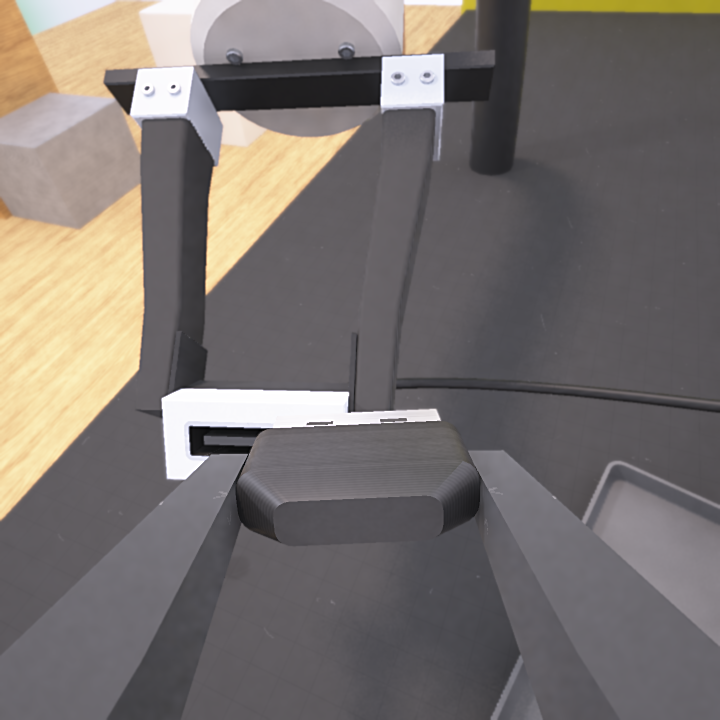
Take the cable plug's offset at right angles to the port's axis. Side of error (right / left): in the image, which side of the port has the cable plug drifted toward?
Right
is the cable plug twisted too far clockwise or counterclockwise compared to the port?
counterclockwise
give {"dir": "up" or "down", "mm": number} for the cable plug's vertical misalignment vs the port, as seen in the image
{"dir": "up", "mm": 10.2}
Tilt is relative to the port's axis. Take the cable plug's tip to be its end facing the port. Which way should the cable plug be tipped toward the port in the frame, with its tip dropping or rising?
dropping
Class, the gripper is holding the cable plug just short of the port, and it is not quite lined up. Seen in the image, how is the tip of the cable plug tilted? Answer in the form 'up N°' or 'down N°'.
up 7°
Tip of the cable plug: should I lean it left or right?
Right.
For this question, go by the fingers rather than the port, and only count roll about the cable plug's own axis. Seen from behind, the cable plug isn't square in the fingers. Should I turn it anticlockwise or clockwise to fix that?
clockwise
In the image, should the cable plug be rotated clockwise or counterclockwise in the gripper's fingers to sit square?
clockwise
